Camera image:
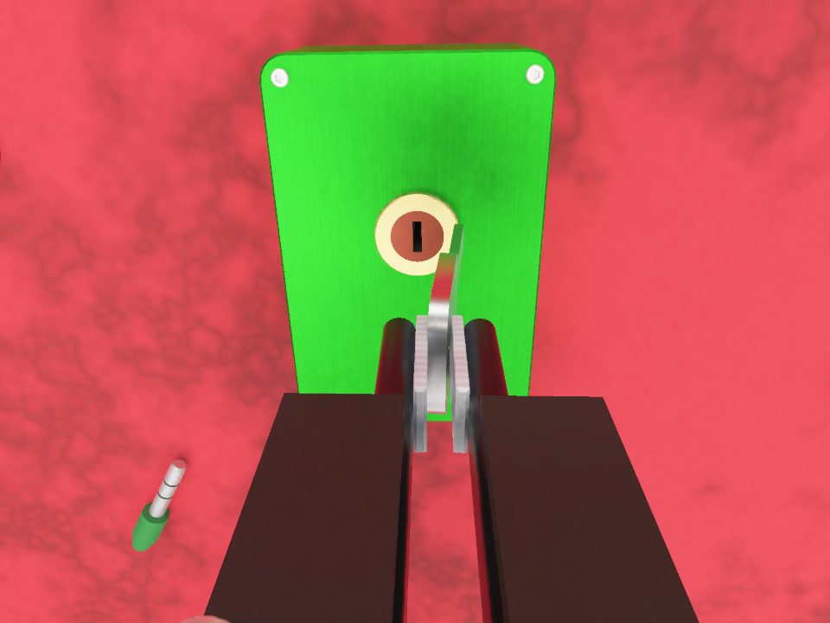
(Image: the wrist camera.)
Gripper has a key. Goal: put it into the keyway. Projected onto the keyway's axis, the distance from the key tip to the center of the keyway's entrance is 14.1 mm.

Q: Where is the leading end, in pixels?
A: (459, 234)
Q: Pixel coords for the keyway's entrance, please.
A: (417, 236)
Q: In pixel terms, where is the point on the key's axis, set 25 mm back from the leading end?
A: (450, 285)
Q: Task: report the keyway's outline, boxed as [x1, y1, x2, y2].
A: [412, 221, 421, 252]
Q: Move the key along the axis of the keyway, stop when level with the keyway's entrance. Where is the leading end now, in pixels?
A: (456, 216)
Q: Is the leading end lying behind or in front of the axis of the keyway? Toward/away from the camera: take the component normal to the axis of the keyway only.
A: In front
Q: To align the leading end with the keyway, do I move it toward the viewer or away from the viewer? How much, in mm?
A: 5.1 mm away
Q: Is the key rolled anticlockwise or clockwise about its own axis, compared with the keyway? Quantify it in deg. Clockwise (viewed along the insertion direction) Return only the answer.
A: 1° clockwise
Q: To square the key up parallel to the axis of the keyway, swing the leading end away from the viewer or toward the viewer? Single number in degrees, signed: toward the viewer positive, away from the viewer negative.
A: -5
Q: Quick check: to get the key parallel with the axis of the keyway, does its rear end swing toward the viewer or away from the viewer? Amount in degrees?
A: 5° toward
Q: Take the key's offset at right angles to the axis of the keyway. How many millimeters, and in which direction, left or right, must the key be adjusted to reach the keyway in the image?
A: 10.7 mm, left
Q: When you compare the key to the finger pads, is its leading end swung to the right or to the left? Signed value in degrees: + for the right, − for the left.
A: +6
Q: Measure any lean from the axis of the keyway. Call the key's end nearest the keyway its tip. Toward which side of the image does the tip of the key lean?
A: Right
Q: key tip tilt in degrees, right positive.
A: 7
